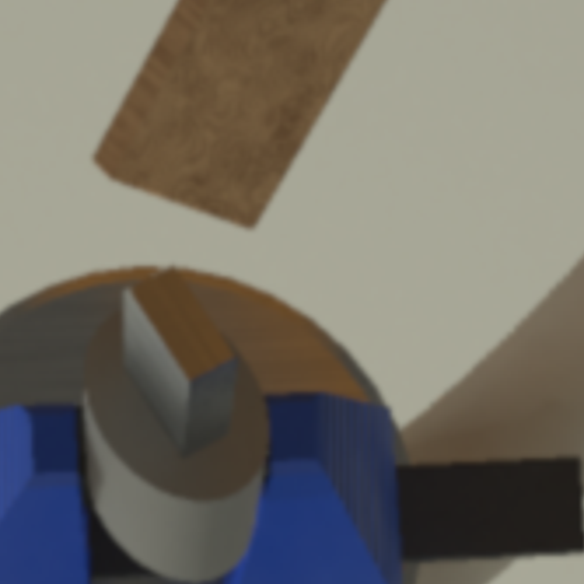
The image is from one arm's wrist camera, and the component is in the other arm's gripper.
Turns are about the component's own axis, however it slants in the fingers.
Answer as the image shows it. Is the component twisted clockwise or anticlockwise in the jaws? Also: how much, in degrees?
Anticlockwise, 27.6 degrees
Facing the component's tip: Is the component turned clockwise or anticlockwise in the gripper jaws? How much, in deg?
Anticlockwise, 27.6 degrees
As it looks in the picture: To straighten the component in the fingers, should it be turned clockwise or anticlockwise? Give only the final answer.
Clockwise
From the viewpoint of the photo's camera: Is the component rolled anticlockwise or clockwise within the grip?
Anticlockwise
